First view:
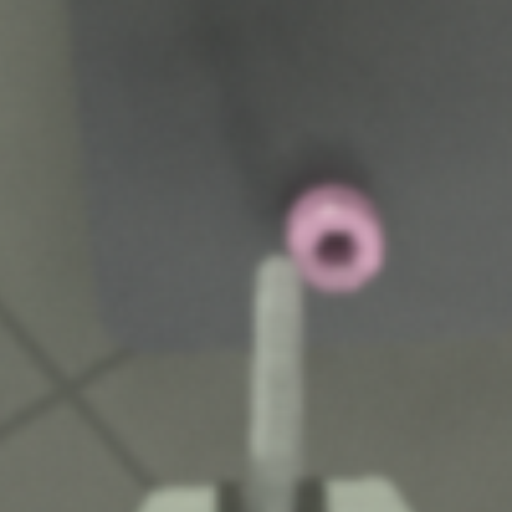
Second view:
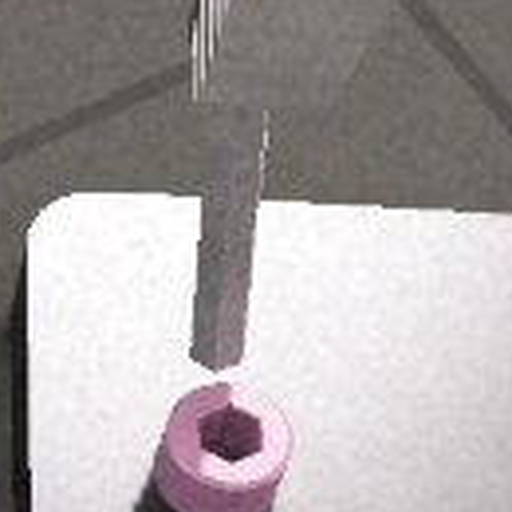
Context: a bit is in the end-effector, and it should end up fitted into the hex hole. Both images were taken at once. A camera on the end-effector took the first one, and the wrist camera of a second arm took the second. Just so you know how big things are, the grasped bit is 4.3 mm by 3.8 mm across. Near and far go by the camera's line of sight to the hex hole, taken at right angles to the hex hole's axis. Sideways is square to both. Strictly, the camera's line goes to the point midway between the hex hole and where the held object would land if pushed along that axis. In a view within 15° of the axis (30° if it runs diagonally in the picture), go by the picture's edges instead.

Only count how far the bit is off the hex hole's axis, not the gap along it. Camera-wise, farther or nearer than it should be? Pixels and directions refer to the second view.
Farther
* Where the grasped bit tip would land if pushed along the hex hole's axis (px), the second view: (212, 365)
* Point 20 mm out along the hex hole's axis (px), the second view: (292, 266)
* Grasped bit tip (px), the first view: (279, 271)
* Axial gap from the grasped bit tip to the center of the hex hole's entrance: 2 mm

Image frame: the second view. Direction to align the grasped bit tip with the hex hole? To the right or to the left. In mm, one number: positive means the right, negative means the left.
3

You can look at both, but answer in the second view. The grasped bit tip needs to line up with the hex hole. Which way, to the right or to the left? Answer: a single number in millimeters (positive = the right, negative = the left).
3
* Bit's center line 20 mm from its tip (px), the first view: (277, 399)
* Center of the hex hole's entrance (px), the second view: (230, 432)
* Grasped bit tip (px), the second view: (217, 351)
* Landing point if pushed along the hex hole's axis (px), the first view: (279, 263)
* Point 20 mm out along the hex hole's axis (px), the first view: (350, 349)

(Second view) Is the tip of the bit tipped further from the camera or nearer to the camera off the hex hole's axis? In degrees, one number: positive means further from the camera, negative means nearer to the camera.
-0.1
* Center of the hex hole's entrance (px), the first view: (337, 250)

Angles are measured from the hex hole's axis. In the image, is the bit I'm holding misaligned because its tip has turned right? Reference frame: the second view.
Yes
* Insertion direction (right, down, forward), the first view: [-0.01, -0.53, 0.85]
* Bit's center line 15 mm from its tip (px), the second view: (229, 215)
